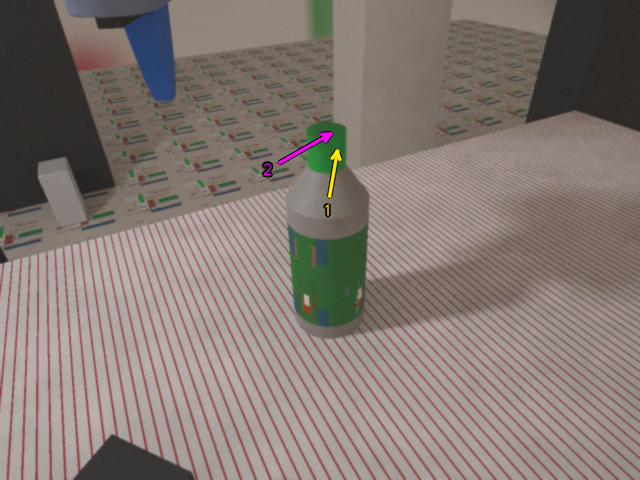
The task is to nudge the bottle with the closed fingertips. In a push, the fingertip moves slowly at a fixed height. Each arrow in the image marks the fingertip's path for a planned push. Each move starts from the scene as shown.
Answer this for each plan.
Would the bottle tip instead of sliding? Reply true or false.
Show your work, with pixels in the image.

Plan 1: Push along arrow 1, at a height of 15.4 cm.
Center of mass: [328, 249]
Path: [329, 196] to [337, 151]
The push is 15.4 cm up, and the edge of the base is 3.2 cm past the center of mass.
Tipping takes table friction over about 0.2, and most tables have more.
Answer: true

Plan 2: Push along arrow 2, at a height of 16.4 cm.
Center of mass: [328, 249]
Path: [279, 162] to [330, 133]
The push is 16.4 cm up, and the edge of the base is 3.2 cm past the center of mass.
Tipping takes table friction over about 0.2, and most tables have more.
Answer: true
